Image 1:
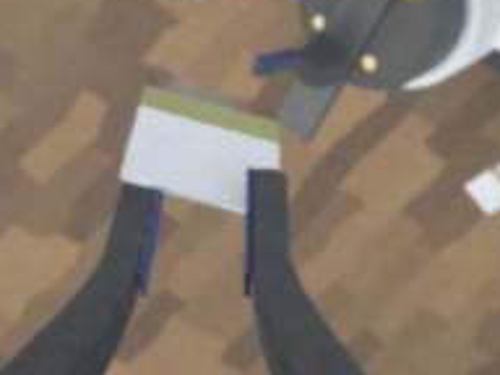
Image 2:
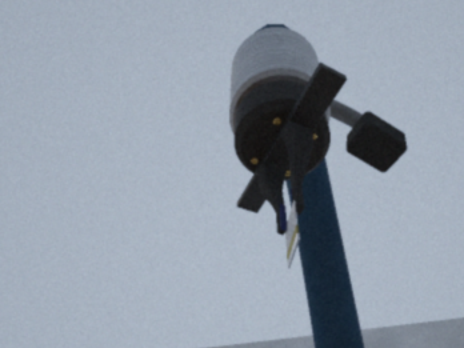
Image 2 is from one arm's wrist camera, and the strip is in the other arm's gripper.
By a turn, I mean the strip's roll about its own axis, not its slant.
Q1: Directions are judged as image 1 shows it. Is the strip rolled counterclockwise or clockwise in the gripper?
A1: Clockwise

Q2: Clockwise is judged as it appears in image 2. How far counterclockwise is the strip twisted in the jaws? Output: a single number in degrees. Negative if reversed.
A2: 18

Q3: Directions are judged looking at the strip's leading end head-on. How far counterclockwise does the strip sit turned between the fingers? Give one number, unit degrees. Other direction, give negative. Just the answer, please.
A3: 18

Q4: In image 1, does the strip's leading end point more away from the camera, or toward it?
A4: Away

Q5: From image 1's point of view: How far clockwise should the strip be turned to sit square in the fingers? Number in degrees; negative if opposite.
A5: -18
